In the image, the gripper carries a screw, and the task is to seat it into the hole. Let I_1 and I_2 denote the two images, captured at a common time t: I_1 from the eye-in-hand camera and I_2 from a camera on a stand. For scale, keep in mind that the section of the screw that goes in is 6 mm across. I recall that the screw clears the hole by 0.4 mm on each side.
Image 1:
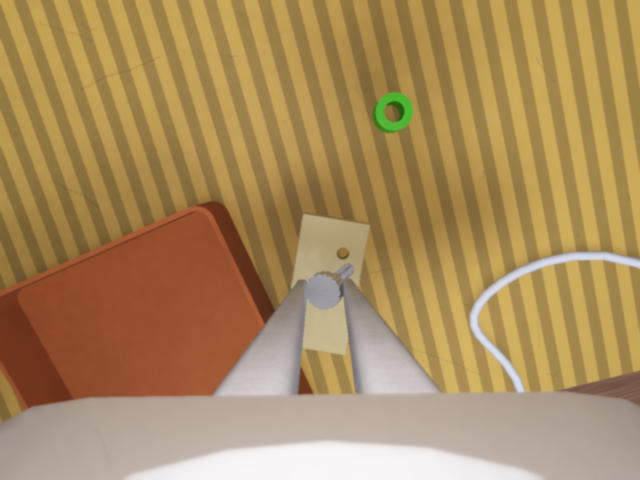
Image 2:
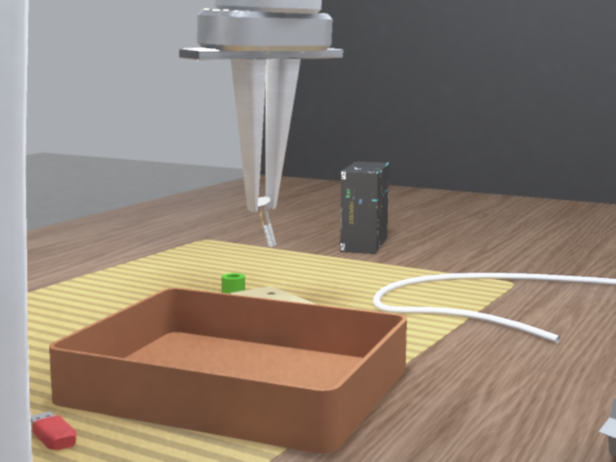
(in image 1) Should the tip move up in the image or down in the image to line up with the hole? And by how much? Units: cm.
up, 0.03 cm
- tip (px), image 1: (348, 269)
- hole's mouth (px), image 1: (342, 253)
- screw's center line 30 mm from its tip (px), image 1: (327, 287)
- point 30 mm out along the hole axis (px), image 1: (345, 265)
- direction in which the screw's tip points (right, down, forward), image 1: [0.34, -0.18, 0.92]
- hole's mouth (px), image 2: (271, 293)
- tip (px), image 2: (272, 245)
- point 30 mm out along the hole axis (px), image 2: (271, 253)
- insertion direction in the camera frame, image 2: [-0.01, 0.98, 0.21]
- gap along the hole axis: 3.65 cm
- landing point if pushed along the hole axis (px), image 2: (272, 293)
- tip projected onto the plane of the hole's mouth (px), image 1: (344, 254)
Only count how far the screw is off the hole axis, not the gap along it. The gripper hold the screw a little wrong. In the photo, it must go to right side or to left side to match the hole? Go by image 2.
Left side
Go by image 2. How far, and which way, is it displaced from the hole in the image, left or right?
0.9 mm right
